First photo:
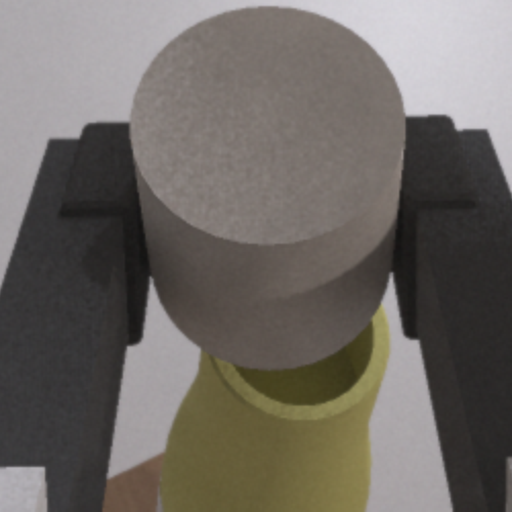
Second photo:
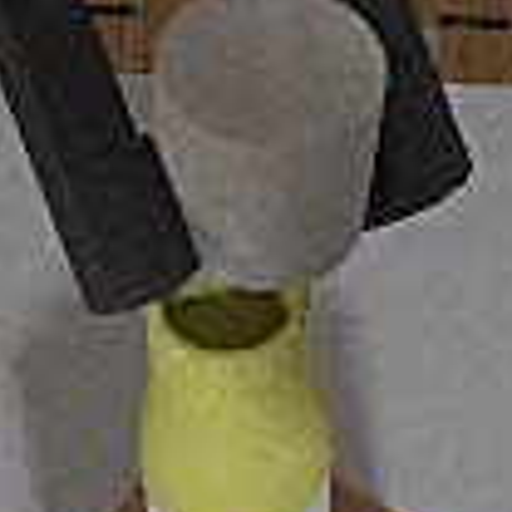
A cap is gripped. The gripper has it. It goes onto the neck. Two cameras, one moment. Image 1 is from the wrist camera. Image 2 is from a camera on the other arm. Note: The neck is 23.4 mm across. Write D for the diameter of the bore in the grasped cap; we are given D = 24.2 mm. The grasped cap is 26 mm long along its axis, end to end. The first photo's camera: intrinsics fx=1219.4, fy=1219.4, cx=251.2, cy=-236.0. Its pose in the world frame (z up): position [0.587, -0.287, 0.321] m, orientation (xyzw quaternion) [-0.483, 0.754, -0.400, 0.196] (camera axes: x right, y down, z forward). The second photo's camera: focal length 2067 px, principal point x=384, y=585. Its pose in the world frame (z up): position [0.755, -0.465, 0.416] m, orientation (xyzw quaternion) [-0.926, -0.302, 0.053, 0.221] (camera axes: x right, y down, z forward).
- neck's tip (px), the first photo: x=297, y=327
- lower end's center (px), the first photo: x=270, y=247
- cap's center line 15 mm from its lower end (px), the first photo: x=268, y=176
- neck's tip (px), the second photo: x=226, y=294
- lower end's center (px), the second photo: x=258, y=208
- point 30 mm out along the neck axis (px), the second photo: x=219, y=160
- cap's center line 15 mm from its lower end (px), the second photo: x=266, y=129
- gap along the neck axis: 17 mm
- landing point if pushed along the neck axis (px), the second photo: x=261, y=282
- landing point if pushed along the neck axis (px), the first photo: x=256, y=323
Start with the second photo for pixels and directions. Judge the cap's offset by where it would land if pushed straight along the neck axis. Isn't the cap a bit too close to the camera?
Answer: No
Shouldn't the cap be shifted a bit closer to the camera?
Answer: Yes
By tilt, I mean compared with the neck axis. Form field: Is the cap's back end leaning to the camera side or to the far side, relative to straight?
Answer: The back end leans 4.9° to the far side.
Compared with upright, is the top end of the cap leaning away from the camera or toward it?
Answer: away
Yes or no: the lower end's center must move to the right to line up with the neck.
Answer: no
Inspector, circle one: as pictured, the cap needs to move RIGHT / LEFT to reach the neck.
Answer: Left
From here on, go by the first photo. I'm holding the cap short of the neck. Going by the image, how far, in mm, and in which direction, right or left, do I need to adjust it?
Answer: 5 mm, right
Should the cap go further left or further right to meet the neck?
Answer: right
